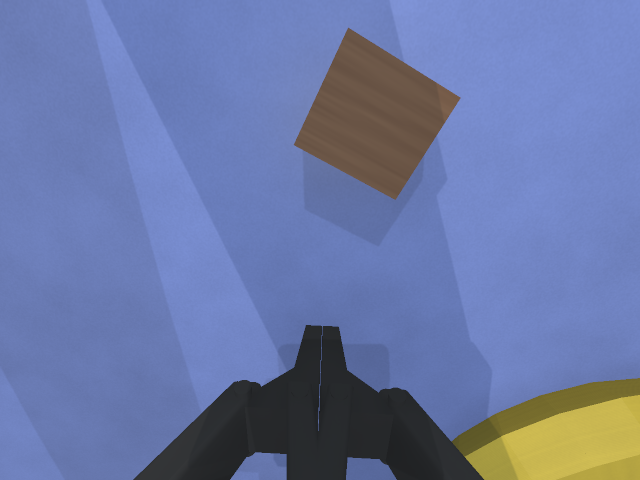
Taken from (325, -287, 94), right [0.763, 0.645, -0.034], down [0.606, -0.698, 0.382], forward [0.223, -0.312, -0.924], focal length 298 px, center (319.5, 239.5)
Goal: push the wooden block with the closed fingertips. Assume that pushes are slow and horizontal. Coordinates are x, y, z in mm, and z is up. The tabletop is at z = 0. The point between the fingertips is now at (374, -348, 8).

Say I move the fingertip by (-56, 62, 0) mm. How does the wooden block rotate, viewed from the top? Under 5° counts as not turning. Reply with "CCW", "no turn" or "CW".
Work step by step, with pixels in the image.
The push goes from (321, 345) to (310, 93).
In the image, it goes mostly up.
The center of mass is at (368, 121).
The push's line passes left of the center of mass.
Pushing up, left of the center of mass, turns it clockwise.
Answer: CW
